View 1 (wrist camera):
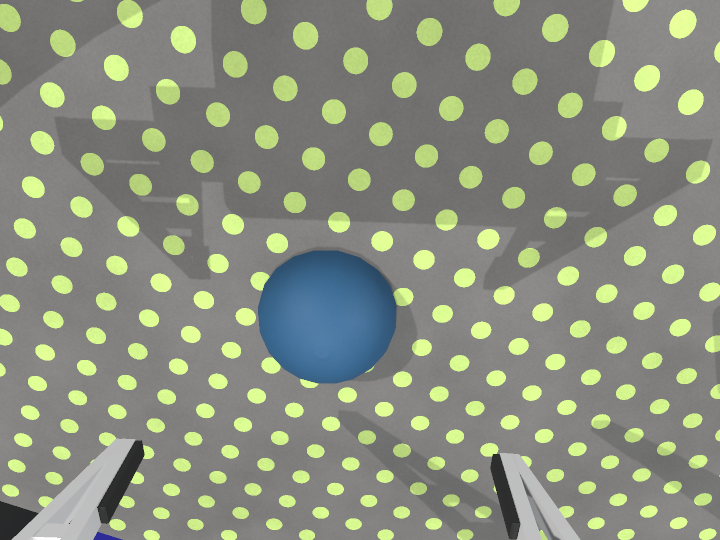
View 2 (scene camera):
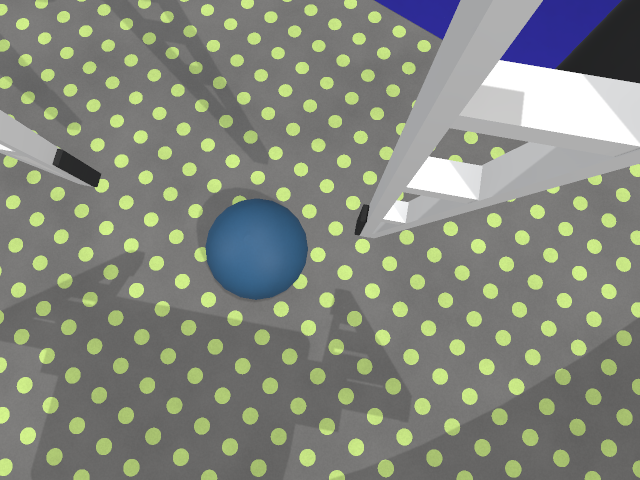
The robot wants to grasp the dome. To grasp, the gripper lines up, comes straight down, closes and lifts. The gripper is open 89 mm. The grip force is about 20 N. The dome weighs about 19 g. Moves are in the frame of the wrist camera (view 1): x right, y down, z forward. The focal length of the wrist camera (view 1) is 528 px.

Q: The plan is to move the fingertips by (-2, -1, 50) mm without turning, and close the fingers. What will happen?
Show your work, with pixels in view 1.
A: Open fingertips: (197, 397) and (451, 406)
Their height above the table: 17 mm
Way in: clear.
Between the pads: nothing. They close 6 mm to the side of it.
Answer: The fingers miss it, and close on air.

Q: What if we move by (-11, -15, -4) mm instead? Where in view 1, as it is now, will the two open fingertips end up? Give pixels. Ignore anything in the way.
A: (95, 392) and (452, 405)

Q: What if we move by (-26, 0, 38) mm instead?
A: (111, 407) and (382, 418)

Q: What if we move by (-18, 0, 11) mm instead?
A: (94, 433) and (415, 445)

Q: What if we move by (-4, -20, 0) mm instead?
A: (127, 368) and (473, 381)

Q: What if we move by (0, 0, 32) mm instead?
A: (185, 413) and (465, 423)

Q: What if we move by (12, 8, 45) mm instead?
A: (234, 426) and (494, 436)

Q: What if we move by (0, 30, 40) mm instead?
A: (193, 496) and (461, 506)
